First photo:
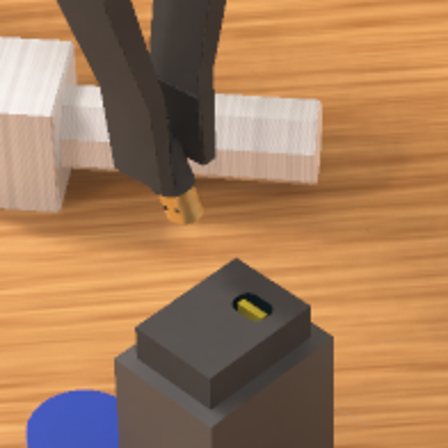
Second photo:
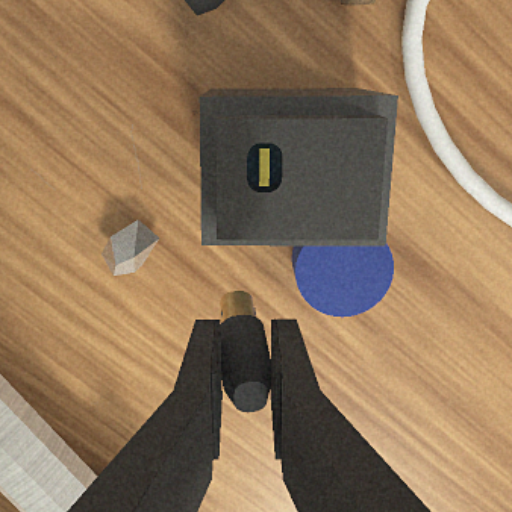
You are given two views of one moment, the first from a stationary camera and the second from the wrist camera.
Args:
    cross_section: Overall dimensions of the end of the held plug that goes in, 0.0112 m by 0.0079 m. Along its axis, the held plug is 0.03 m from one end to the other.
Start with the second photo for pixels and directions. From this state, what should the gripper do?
Tilt the held plug's tail end 6.6° left and 18.6° up in the image, pivoting on its tip. Shift the held plug 6 mm right and 32 mm up in the image. Then guide it straight in.
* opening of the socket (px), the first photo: (252, 306)
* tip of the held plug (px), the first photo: (186, 215)
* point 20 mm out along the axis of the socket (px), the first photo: (251, 253)
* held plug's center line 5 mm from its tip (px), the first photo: (180, 201)
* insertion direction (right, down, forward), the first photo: [0.06, 0.81, 0.58]
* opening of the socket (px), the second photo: (264, 168)
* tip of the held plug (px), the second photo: (236, 308)
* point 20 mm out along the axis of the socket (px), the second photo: (267, 181)
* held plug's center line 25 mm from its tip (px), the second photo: (248, 381)
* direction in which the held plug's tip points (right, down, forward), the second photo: [-0.07, -0.62, 0.78]
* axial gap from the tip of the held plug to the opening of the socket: 10 mm
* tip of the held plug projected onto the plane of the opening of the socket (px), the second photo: (236, 295)
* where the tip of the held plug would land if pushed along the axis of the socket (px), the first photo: (187, 242)

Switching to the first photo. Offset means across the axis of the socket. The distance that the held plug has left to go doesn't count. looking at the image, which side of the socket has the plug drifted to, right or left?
left

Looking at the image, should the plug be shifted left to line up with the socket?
No
